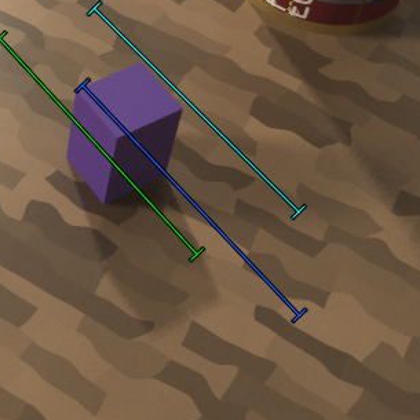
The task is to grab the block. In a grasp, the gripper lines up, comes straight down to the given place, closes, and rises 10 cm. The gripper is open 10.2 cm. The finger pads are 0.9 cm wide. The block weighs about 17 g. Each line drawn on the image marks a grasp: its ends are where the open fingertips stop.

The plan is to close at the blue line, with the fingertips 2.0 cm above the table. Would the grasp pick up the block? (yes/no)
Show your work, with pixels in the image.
Open fingertips: (82, 85) and (299, 315)
Way in: clear.
The fingers overlap it by 1.3 cm from their tips.
Width at the pads: 2.1 cm
Once gripped, the pads press on it head-on.
Weight: about 17 g
Center of mass: (122, 133), 0.1 cm horizontally from the middle of where it's gripped
The pads can hold that.
Answer: yes
